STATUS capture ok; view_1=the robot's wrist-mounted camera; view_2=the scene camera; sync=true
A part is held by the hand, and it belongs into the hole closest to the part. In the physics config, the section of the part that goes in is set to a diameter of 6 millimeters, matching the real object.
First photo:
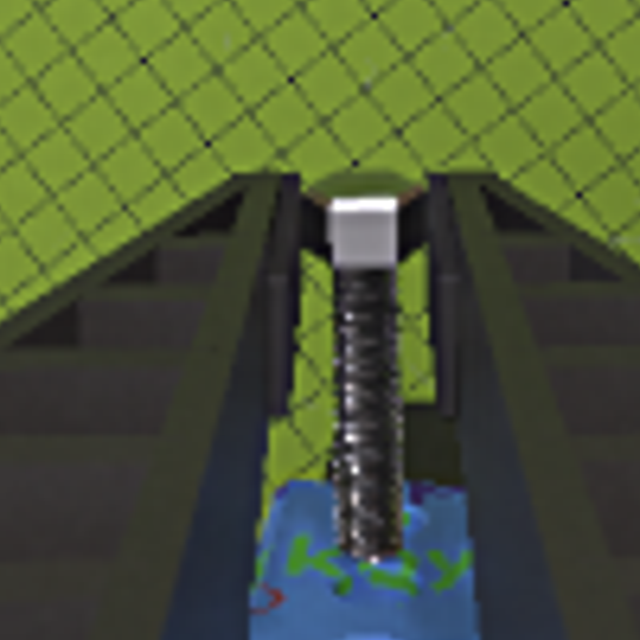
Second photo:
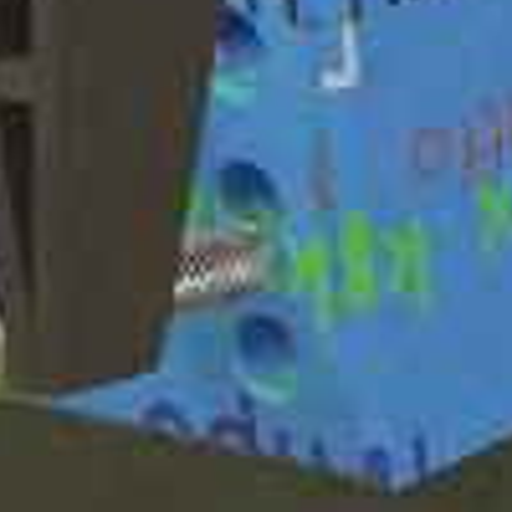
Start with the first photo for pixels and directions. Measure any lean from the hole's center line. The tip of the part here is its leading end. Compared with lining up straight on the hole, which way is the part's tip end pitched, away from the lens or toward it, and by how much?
Away from the lens, 6°
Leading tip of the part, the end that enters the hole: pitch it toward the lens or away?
Toward the lens
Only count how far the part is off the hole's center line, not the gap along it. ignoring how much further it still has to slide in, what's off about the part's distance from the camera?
it's too far
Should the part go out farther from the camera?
No
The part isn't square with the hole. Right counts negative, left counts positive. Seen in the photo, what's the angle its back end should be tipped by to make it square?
-2°
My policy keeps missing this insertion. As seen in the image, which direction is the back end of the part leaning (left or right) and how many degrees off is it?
Left, 2 degrees
